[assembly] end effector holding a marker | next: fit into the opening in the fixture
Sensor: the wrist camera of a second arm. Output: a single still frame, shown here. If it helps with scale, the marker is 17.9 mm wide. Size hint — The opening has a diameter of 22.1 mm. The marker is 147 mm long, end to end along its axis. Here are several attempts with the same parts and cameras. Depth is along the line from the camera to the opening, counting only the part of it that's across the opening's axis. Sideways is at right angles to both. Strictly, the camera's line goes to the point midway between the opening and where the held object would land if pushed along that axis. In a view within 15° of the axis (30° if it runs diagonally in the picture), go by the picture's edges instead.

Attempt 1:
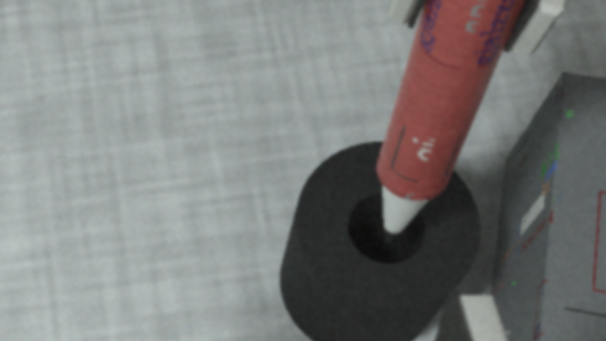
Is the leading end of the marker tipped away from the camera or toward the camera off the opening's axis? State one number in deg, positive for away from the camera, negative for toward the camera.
-5
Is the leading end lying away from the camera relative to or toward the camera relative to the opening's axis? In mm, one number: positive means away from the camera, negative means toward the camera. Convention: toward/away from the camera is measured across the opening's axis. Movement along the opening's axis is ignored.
-4.5
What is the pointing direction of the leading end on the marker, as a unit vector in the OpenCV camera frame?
[0.04, 0.43, 0.90]

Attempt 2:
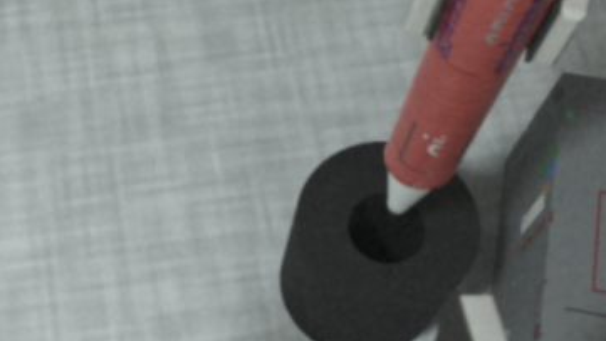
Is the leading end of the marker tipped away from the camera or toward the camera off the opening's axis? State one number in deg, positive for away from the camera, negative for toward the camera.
0
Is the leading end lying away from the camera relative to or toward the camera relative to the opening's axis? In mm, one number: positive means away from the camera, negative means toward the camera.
0.0
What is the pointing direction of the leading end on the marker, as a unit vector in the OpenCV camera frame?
[0.02, 0.33, 0.94]

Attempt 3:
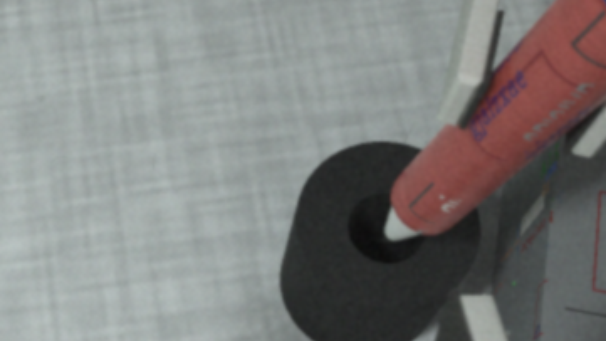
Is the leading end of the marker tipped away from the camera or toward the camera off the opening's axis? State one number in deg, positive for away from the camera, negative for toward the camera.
4
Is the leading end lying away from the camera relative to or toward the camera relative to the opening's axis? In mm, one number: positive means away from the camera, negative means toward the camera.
-4.7
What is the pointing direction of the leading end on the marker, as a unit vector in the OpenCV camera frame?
[-0.07, 0.21, 0.98]

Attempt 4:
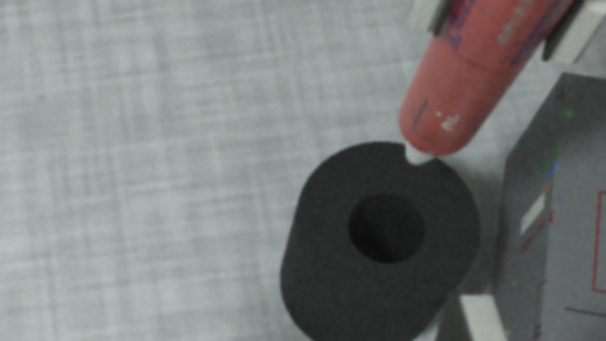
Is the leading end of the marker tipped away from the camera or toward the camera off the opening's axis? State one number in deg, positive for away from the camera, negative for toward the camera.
11
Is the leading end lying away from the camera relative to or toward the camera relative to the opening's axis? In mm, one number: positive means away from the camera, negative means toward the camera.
6.0
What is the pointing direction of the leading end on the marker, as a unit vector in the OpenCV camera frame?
[0.08, 0.15, 0.99]

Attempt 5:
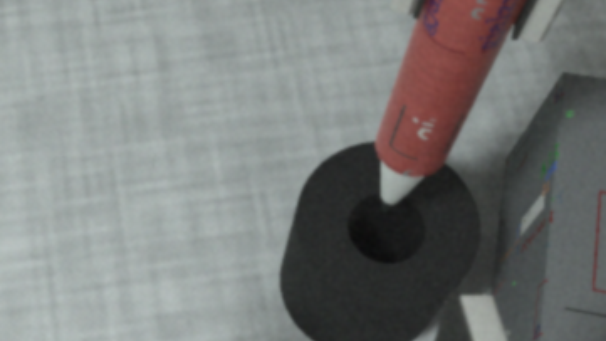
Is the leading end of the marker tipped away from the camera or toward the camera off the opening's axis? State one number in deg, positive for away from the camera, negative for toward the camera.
-1
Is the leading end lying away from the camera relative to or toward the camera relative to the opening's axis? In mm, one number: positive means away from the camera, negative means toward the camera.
0.5
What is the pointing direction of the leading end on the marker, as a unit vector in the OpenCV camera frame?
[0.03, 0.35, 0.94]

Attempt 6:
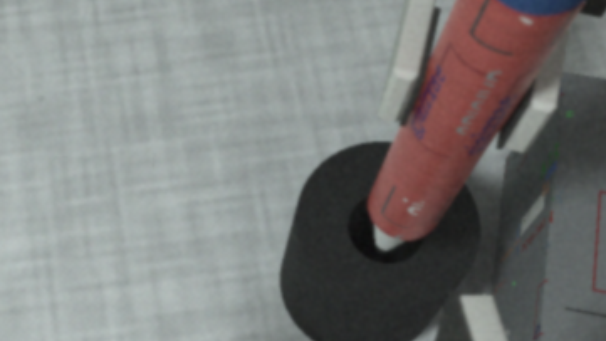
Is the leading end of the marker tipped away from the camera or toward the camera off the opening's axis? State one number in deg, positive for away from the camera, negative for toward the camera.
5
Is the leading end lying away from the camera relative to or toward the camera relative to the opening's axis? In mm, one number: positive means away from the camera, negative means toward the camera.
-7.8
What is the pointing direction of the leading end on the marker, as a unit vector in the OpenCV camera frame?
[0.05, 0.25, 0.97]

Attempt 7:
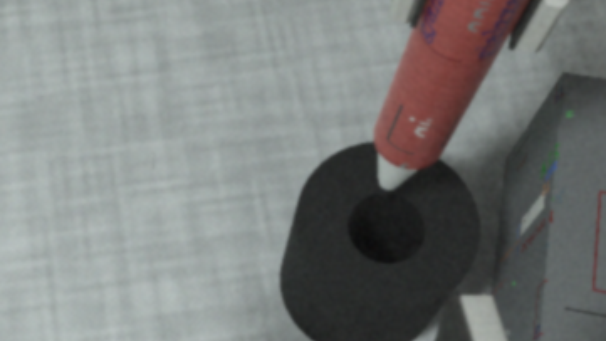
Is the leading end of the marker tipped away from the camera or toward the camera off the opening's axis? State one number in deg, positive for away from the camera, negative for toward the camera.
3
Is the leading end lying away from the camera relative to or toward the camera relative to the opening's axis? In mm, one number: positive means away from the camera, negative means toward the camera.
5.0
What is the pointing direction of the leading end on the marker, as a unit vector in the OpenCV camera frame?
[0.03, 0.28, 0.96]

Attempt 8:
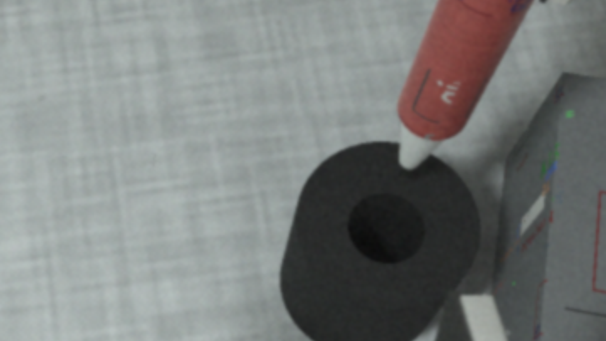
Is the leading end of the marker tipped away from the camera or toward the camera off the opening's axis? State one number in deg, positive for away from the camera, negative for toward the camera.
0
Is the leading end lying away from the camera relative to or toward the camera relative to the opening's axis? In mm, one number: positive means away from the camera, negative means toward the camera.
13.1
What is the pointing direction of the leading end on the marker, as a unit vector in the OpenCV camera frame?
[0.02, 0.33, 0.94]
